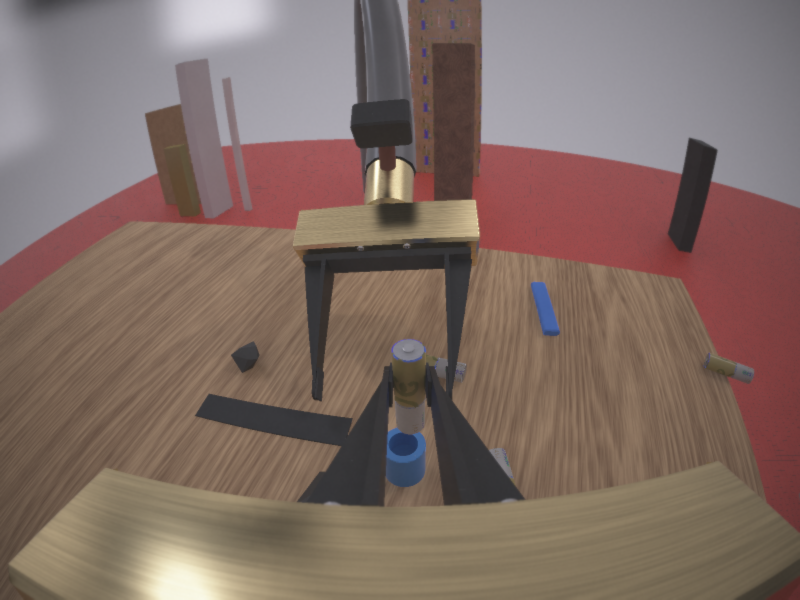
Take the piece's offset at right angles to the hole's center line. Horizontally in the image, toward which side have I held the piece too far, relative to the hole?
The right.
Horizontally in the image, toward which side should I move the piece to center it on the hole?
The left.
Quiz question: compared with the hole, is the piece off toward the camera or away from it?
Toward it
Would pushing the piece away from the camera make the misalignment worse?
No
